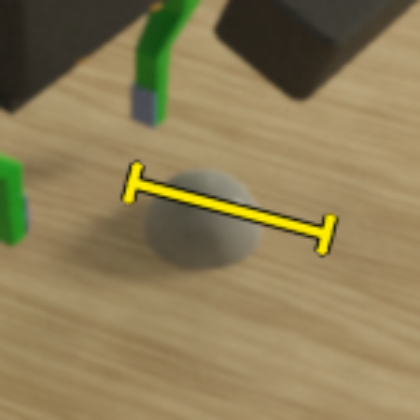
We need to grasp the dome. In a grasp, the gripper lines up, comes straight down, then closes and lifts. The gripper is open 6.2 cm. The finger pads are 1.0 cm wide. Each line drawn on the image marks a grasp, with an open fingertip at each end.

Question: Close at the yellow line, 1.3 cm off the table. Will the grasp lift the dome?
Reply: No.
